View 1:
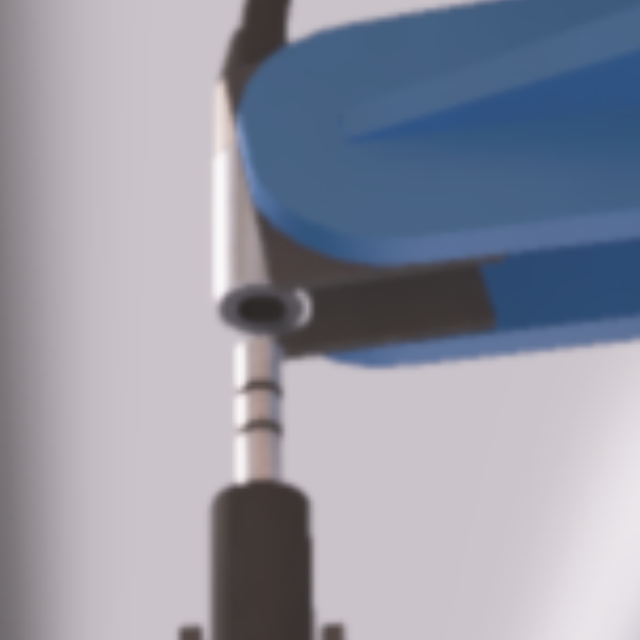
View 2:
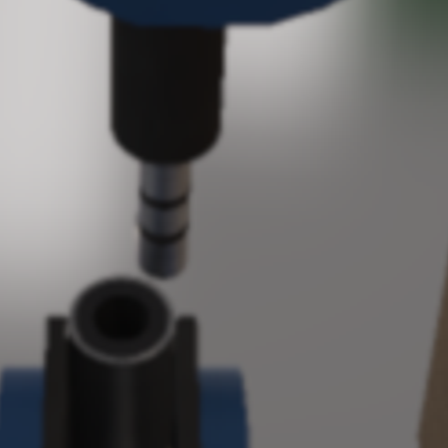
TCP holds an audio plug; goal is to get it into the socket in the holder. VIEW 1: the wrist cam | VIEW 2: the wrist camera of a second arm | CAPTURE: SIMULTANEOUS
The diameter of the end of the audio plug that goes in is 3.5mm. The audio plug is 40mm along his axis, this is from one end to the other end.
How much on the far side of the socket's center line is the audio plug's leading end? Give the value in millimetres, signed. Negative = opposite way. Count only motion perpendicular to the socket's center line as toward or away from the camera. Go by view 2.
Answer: 0.3
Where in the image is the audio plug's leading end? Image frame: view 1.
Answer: (259, 346)
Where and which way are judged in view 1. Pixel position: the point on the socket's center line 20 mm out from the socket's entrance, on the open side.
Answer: (264, 529)
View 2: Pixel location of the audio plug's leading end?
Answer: (162, 264)
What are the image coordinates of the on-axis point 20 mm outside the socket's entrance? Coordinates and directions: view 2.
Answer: (122, 123)
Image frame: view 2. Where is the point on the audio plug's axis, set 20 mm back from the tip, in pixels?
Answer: (167, 56)
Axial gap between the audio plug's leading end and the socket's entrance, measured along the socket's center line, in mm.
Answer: 5.7 mm
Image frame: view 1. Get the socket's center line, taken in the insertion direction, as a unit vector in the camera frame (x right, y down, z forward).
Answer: [-0.02, -0.75, 0.66]
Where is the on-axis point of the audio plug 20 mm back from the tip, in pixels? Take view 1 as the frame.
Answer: (261, 580)
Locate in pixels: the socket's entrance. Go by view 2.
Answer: (121, 318)
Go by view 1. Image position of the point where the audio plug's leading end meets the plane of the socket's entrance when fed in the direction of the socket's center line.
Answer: (259, 287)
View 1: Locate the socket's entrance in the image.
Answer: (261, 309)
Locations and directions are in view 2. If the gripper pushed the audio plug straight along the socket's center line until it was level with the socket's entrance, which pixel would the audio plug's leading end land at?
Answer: (160, 315)
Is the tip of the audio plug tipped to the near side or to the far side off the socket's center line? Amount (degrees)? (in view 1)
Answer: 0 degrees
